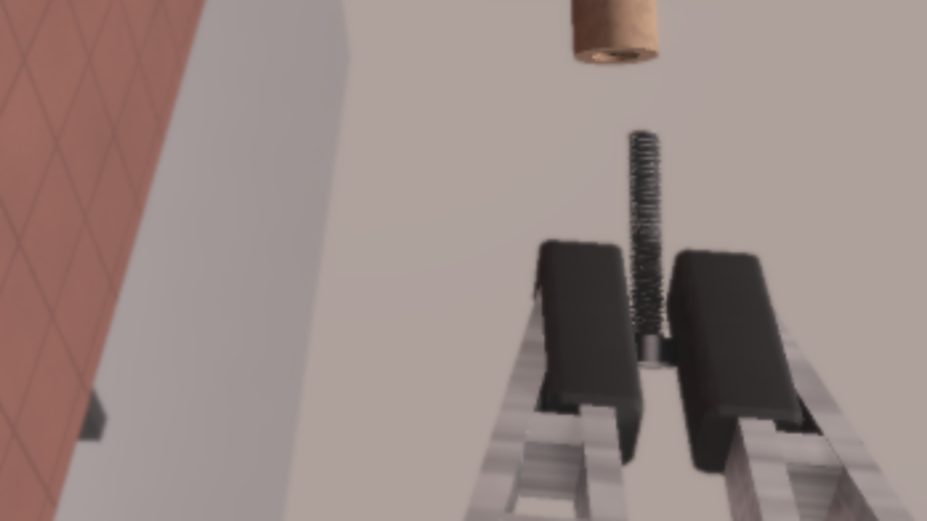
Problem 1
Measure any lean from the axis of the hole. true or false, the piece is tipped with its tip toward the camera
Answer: false

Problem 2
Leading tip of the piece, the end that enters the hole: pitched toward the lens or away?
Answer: Away

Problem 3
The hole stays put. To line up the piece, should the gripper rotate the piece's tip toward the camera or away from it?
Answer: Rotate the tip 5.3° toward the camera.

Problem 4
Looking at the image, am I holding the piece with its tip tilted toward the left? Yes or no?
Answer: No

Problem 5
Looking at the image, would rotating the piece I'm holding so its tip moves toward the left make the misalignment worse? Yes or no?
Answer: No

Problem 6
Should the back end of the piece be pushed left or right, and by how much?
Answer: Right, 2.7°

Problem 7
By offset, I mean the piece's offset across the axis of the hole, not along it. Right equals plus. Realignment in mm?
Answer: -2 mm

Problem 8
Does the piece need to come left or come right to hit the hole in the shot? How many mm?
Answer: Left, 2 mm

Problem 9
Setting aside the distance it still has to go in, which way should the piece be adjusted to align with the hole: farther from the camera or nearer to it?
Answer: Farther
